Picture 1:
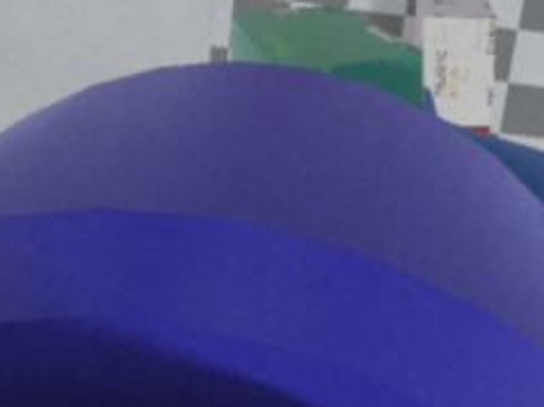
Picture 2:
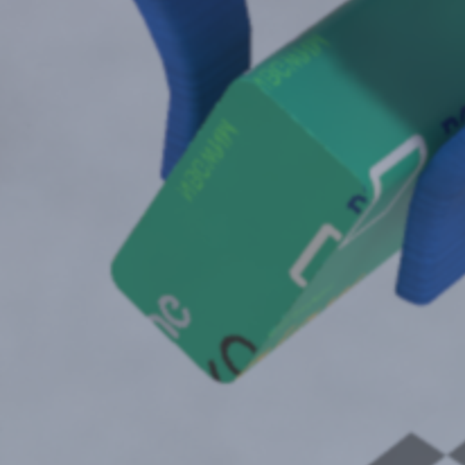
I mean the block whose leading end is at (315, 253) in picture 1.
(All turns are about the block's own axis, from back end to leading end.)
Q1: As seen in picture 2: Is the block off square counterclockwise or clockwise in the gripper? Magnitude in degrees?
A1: 22° clockwise
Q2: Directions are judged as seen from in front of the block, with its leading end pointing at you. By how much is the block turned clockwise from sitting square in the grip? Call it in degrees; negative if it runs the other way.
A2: 22
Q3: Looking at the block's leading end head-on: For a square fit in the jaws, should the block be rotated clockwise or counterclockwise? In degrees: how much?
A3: 22° counterclockwise
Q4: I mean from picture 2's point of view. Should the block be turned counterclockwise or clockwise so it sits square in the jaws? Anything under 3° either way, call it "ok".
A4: counterclockwise
